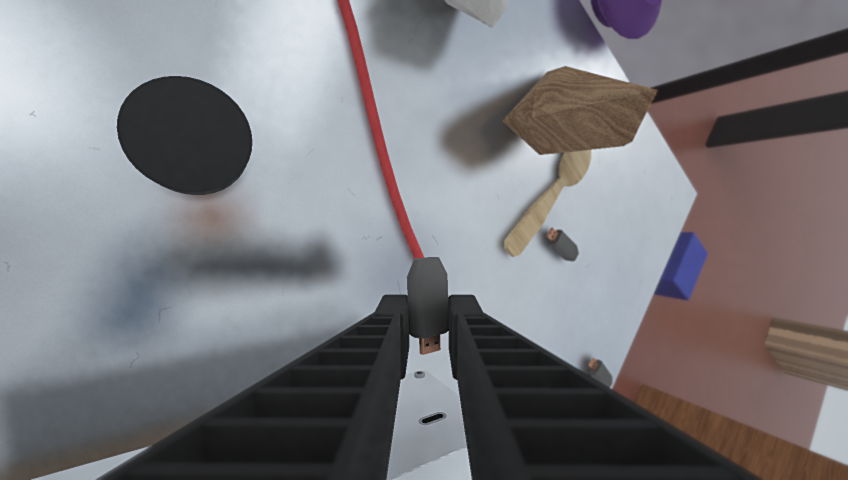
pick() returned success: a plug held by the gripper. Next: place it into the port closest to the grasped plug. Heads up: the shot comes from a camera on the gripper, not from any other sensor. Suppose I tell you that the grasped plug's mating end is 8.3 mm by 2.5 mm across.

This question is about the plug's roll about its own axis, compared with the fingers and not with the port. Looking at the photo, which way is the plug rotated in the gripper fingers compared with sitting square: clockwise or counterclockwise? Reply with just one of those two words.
counterclockwise
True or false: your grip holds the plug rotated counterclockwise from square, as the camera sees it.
True
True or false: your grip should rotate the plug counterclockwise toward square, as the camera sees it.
False
